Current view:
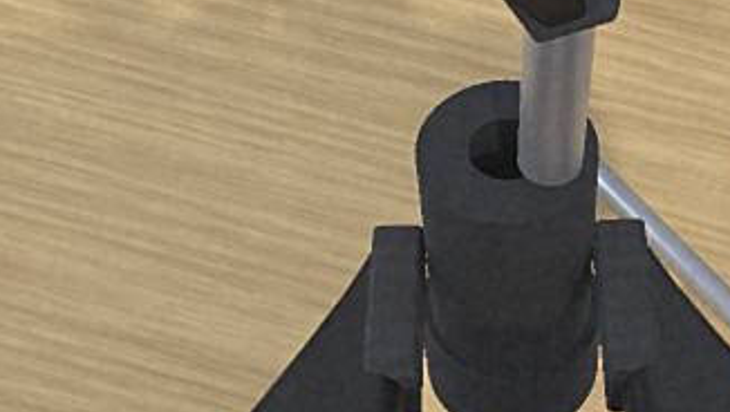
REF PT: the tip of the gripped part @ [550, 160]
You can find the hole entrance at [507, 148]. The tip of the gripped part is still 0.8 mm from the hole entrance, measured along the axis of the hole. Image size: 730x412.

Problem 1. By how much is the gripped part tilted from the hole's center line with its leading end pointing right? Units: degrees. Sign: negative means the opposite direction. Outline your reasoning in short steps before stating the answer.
Leading end at [550, 160]
10 mm back along its center line: [554, 97]
If it were straight, that would be at [550, 97]
The difference has a component of 3.6 px right
At about 10.14 px/mm, that's 3.6 / 10.14 = 0.4 mm
Its tail end leans asin(0.4 / 10) = 2° that way, so its leading end points left
=> -2

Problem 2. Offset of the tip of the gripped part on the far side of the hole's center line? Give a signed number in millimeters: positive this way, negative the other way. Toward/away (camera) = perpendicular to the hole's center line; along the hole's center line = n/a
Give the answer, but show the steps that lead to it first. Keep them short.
Leading end at [550, 160], hole at [507, 148]
Gap along the axis ≈ 0.8 mm
Pushed straight in, it lands at [550, 165]
Its miss has a component of 16.8 px to the near side
Scale that way ≈ 7.41 px/mm
Offset = 16.8 / 7.41 = 2.3 mm
=> -2.3

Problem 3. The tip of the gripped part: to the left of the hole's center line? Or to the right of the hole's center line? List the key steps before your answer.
Leading end at [550, 160], hole at [507, 148]
Gap along the axis ≈ 0.8 mm
Pushed straight in, it lands at [550, 165]
Its miss has a component of 42.7 px right
Scale that way ≈ 9.48 px/mm
Offset = 42.7 / 9.48 = 4.5 mm
=> Right

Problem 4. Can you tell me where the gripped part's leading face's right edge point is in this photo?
[582, 160]

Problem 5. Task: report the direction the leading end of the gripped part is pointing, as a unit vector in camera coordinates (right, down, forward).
[-0.04, 0.63, 0.78]

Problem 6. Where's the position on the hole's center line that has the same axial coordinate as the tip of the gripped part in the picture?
[507, 143]
